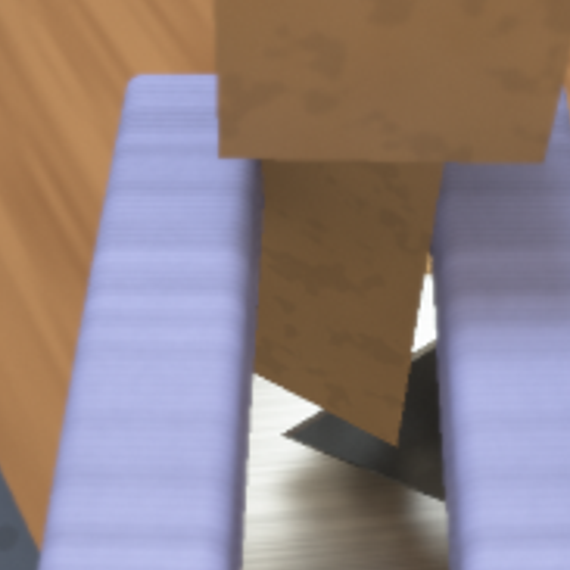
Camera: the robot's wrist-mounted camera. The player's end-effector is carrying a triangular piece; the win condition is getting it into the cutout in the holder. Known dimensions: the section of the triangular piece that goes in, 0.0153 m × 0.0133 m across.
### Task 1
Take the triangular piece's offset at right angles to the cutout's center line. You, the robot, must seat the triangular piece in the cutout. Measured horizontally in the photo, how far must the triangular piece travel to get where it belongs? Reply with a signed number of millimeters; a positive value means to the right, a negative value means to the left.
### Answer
+3.5 mm
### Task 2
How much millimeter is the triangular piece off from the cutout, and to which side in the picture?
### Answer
3.5 mm to the left
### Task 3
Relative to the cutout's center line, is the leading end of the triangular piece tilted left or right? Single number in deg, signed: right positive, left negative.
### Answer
-12
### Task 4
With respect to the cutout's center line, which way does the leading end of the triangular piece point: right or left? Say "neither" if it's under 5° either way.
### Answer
left
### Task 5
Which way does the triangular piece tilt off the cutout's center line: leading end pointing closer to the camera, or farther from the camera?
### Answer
farther
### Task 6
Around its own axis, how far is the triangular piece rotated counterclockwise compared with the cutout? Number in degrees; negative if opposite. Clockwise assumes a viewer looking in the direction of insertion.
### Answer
-1
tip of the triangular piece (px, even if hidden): [345, 378]
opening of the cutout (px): [398, 422]
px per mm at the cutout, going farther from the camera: 8.8
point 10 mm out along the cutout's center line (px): [383, 371]
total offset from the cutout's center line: 3.7 mm
